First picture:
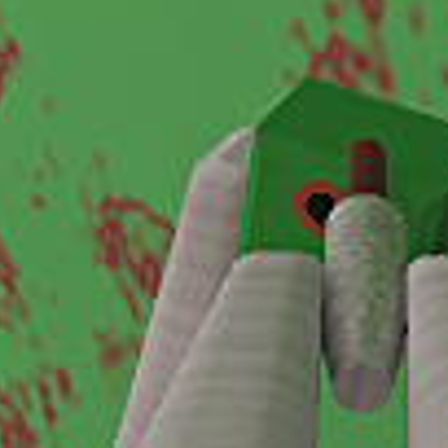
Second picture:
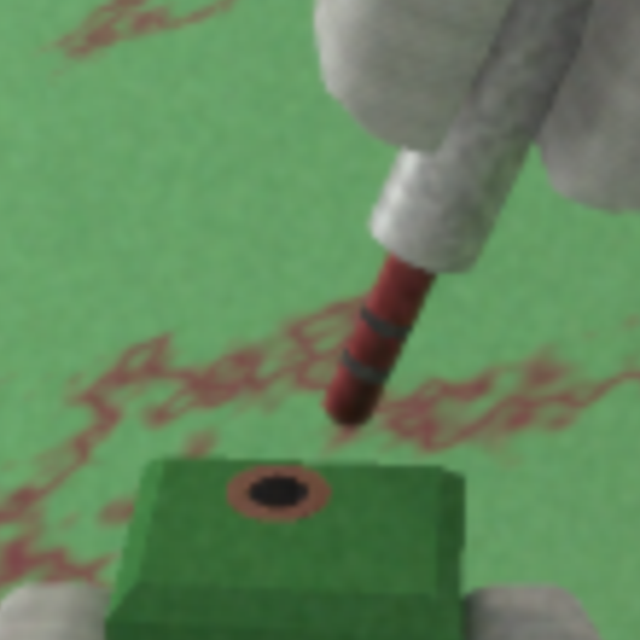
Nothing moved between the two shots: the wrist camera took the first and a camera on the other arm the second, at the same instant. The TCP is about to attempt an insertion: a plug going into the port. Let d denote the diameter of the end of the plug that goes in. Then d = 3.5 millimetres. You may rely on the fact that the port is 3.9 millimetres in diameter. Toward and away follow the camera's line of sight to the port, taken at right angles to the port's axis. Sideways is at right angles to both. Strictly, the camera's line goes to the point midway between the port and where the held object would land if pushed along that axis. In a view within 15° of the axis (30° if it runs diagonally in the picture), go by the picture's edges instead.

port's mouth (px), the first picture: [323, 209]
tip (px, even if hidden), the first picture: [367, 150]
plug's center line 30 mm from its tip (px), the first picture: [363, 335]
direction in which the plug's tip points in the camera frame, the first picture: [0.01, -0.49, 0.87]
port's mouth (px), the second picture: [278, 492]
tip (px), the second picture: [342, 417]
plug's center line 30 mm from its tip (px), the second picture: [526, 15]
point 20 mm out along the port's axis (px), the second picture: [276, 204]
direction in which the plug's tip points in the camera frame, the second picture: [-0.35, 0.78, 0.53]
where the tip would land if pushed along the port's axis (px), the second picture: [342, 424]
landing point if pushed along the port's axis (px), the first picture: [369, 148]

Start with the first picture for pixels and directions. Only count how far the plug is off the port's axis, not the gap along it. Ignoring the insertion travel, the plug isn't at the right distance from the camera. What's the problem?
It's too close to the camera.

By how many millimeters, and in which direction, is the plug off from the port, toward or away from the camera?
9.3 mm toward the camera

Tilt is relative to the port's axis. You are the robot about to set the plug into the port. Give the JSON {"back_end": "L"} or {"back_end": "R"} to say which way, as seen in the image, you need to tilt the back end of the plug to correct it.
{"back_end": "L"}

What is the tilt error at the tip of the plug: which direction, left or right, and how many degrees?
Left, 18.5°

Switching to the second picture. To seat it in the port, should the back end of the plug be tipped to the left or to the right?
left

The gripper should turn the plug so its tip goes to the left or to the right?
So the tip goes to the right.

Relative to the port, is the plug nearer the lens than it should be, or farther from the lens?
Farther
